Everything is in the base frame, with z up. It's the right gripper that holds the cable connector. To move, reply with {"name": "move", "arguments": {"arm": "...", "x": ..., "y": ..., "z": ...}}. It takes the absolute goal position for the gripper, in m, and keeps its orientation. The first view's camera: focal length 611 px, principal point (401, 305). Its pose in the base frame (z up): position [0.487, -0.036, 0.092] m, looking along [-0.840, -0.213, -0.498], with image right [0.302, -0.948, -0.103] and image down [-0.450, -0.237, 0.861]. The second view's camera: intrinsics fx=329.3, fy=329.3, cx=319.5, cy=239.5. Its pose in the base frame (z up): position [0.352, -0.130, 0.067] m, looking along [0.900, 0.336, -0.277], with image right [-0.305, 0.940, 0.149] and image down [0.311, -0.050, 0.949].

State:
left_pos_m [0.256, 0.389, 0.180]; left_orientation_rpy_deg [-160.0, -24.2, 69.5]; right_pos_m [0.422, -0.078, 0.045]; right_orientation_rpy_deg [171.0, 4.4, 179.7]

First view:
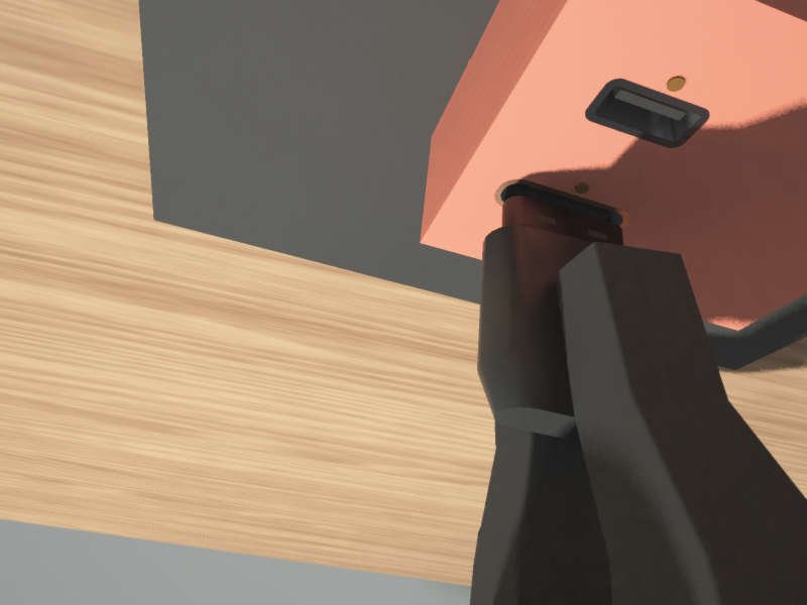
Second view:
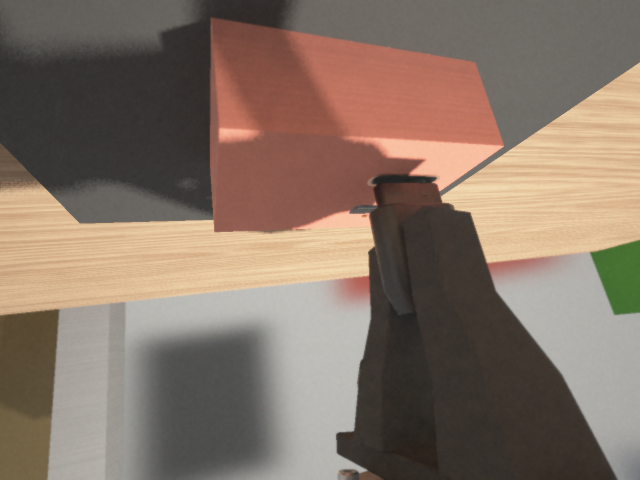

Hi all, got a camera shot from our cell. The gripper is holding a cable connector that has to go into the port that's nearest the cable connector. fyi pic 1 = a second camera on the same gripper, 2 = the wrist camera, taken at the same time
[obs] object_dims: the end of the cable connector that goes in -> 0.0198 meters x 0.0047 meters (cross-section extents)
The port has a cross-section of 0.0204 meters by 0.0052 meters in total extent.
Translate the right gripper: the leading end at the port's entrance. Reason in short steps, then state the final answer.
Now at [0.422, -0.078, 0.045]
Move by [0.000, 0.000, -0.002]
x: 0.422 + 0.000 = 0.422
y: -0.078 + 0.000 = -0.078
z: 0.045 - 0.002 = 0.043
Final answer: {"name": "move", "arguments": {"arm": "right", "x": 0.422, "y": -0.078, "z": 0.043}}
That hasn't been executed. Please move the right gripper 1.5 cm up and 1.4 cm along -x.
{"name": "move", "arguments": {"arm": "right", "x": 0.408, "y": -0.078, "z": 0.060}}
